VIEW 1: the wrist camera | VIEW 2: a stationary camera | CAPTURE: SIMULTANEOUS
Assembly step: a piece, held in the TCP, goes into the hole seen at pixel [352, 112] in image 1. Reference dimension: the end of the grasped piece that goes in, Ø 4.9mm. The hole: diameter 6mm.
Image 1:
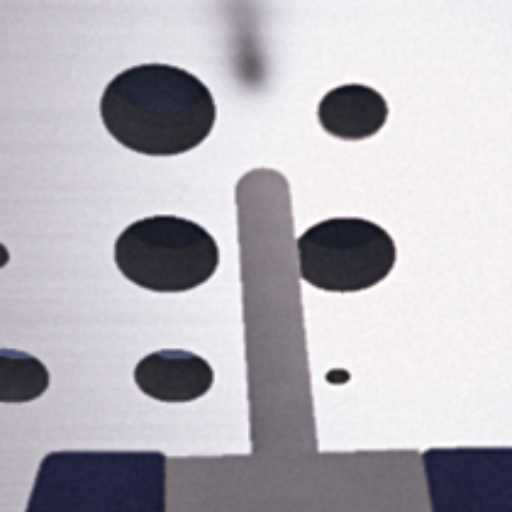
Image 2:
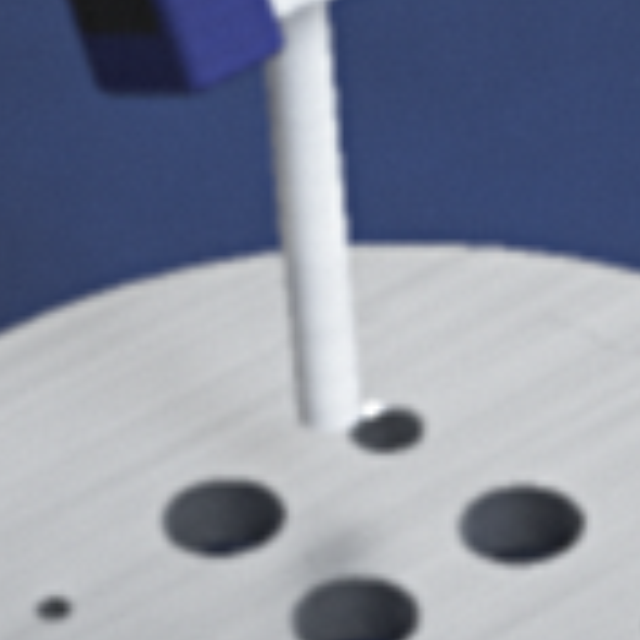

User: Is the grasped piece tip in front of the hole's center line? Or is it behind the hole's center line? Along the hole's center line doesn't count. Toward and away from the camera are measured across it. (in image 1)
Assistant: behind
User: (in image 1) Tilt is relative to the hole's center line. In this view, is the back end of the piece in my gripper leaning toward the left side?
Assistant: No
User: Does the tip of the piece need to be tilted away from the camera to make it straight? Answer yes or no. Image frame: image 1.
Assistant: no
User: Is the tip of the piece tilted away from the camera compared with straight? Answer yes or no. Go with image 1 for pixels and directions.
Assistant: yes
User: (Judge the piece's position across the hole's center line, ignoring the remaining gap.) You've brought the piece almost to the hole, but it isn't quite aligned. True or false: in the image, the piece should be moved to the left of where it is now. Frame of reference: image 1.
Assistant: False
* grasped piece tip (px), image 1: [262, 190]
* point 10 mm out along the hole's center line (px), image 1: [357, 187]
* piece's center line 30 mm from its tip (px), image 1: [283, 432]
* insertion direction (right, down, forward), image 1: [-0.03, -0.74, 0.67]
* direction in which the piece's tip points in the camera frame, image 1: [-0.08, -0.67, 0.73]
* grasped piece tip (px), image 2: [328, 415]
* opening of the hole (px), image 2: [386, 429]
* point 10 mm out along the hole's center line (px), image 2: [380, 329]
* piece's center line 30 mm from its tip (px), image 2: [298, 73]
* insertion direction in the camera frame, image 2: [0.09, 0.75, 0.65]
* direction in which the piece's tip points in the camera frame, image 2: [0.11, 0.82, 0.57]
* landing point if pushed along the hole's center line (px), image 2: [333, 485]
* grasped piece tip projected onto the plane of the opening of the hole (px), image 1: [262, 138]
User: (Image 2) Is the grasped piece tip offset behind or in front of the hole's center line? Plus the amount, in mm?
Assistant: in front, 7.0 mm
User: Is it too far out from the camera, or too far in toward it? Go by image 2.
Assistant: Too far in toward the camera, 7.0 mm.
